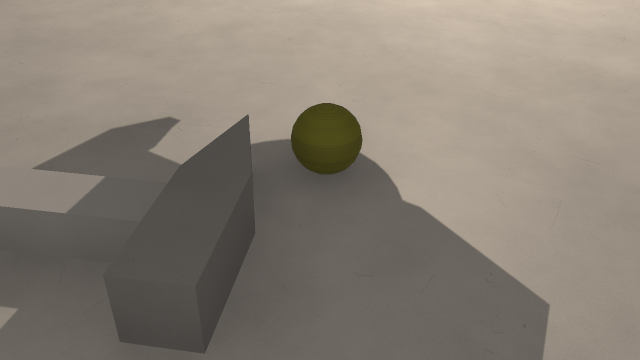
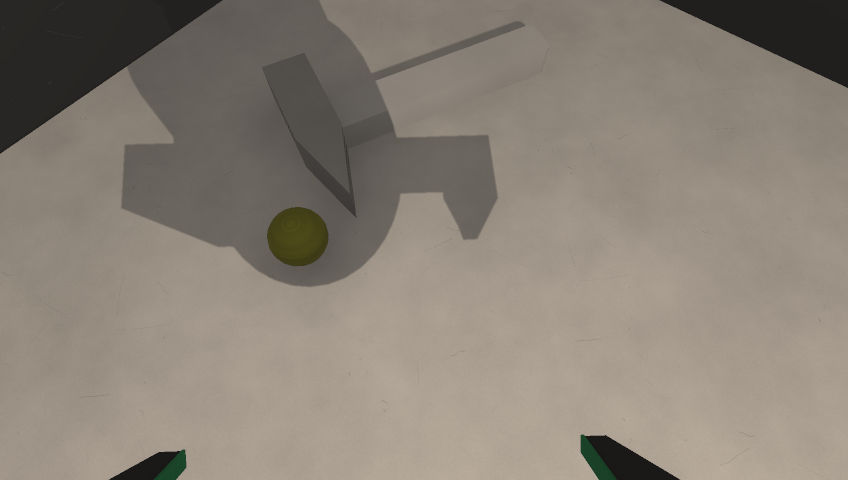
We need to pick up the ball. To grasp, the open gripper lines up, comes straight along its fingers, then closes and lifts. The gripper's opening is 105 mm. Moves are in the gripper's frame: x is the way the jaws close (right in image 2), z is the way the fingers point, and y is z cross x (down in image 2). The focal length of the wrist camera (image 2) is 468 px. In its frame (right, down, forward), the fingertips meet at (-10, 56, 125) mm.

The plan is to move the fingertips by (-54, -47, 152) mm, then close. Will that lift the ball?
Yes

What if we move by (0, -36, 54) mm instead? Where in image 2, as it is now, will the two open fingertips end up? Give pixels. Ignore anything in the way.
(250, 287) and (529, 279)

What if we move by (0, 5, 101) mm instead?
(288, 354) and (505, 346)

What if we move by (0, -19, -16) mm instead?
(147, 417) and (603, 400)

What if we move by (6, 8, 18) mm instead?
(235, 452) and (578, 439)
